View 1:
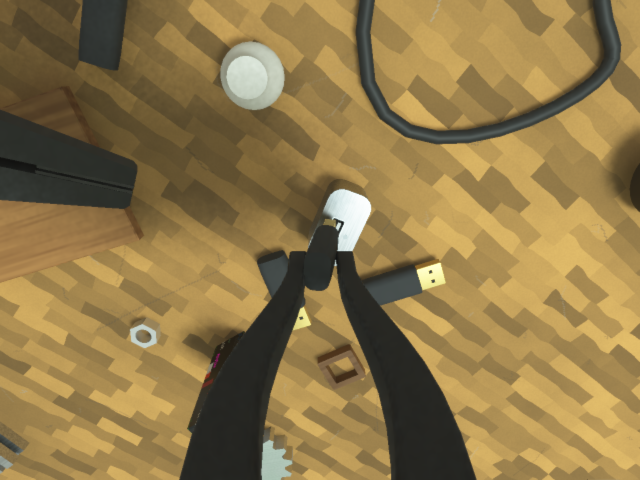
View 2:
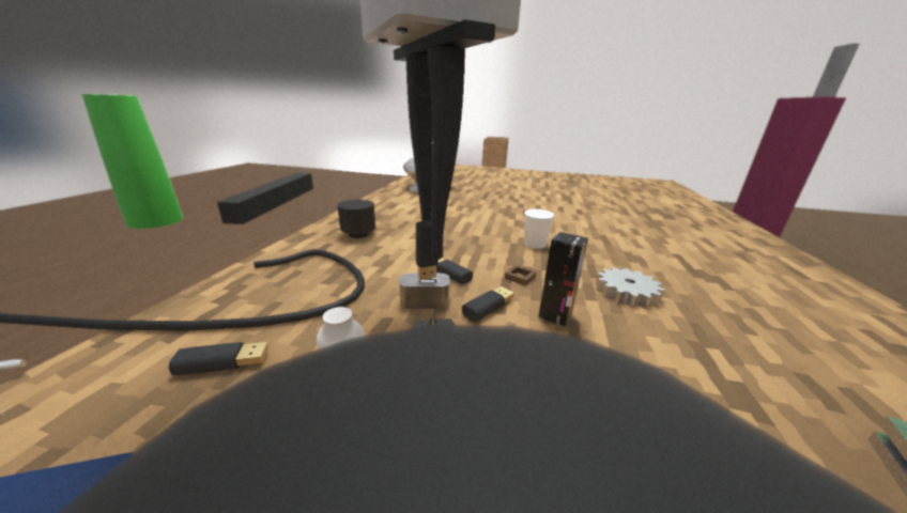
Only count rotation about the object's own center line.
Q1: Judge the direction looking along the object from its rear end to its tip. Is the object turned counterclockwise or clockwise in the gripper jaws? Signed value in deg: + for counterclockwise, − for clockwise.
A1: -3

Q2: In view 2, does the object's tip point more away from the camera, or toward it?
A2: away
